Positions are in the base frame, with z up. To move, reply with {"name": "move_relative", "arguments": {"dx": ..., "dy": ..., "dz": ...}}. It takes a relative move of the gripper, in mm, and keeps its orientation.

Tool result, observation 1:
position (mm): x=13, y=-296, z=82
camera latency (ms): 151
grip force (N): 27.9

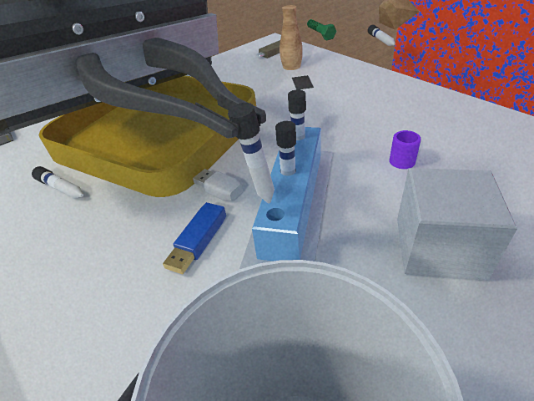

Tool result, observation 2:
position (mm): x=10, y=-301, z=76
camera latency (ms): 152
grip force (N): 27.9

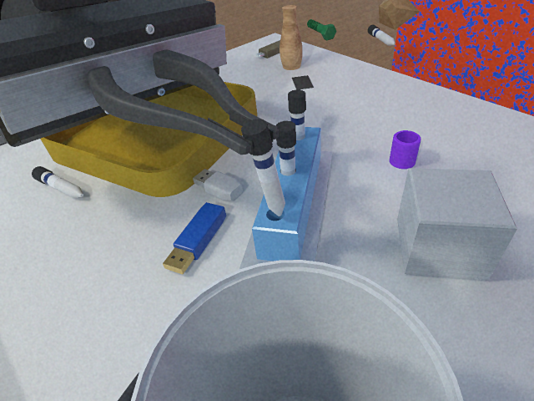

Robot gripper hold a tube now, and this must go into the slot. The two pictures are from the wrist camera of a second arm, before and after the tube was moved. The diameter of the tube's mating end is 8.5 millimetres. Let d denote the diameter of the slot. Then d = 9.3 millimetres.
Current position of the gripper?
x=10, y=-301, z=76
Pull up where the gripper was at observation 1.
x=13, y=-296, z=82
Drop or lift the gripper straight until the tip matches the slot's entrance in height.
{"name": "move_relative", "arguments": {"dx": 0, "dy": 0, "dz": -2}}
